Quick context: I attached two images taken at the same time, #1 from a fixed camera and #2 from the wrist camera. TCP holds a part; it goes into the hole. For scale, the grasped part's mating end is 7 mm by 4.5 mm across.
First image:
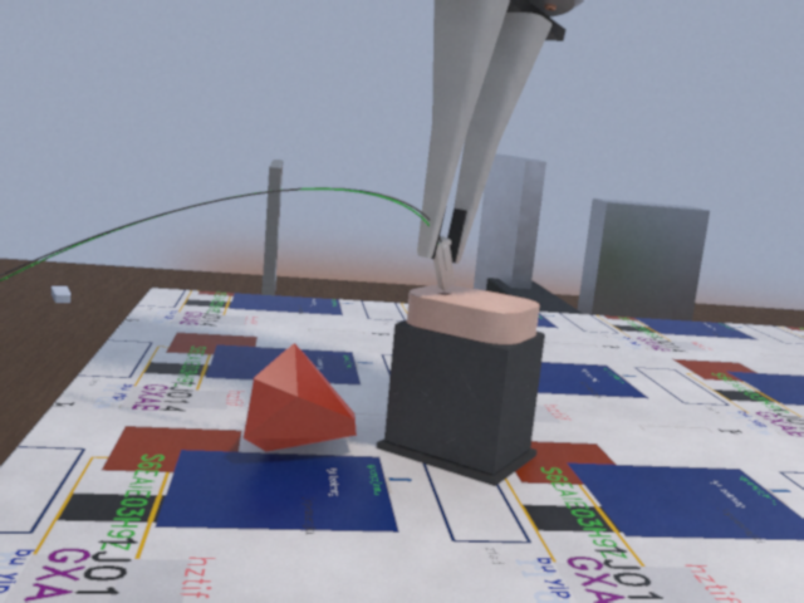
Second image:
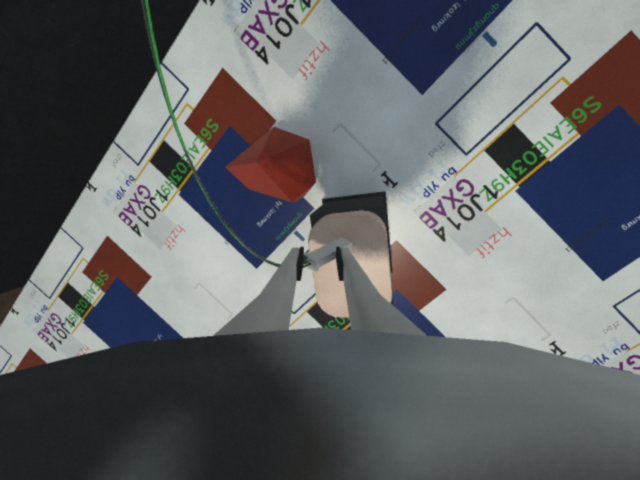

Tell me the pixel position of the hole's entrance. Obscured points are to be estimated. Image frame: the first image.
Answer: (444, 293)

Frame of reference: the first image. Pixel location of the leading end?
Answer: (446, 285)

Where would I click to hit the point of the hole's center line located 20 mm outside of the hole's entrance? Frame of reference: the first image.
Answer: (449, 249)

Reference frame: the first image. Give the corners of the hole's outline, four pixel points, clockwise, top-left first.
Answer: (435, 293), (443, 291), (453, 293), (445, 295)

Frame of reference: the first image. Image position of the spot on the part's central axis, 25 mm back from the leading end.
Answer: (439, 243)

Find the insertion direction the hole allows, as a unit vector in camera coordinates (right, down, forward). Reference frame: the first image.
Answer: [-0.09, 0.98, 0.20]

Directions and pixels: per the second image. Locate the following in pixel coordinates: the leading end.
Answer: (346, 243)

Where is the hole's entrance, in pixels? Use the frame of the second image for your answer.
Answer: (338, 245)

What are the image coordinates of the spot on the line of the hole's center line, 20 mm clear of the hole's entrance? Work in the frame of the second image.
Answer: (333, 258)

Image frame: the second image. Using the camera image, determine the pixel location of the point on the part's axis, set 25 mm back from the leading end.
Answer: (309, 262)

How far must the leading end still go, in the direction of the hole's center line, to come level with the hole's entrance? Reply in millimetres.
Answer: 3.1 mm

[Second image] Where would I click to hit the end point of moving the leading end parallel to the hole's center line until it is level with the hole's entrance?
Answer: (346, 242)

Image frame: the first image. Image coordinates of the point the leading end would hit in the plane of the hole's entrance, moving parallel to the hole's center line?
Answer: (446, 292)

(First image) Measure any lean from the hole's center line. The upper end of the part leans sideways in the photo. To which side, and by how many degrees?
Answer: Left, 12°

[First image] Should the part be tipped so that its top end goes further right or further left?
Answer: right

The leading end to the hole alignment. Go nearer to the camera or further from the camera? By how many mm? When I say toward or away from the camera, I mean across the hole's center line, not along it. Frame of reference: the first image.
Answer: nearer, 4.7 mm

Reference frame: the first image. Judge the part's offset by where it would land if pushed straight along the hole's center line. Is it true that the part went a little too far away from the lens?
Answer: Yes

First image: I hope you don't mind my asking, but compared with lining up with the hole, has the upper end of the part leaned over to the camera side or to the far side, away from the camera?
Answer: Camera side

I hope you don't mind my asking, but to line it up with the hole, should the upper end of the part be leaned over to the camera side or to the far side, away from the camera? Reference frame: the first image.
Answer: Far side

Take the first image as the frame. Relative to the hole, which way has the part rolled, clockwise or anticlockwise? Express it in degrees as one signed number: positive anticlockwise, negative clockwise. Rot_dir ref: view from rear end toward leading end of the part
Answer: -19
